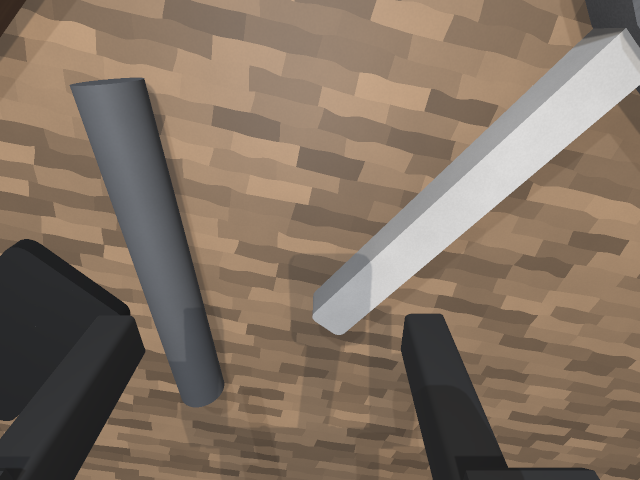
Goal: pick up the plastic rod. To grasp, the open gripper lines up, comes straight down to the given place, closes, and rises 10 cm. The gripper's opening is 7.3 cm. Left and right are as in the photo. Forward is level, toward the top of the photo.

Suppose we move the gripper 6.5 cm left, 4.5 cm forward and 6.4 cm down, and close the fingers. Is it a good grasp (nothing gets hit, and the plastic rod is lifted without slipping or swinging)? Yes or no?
No
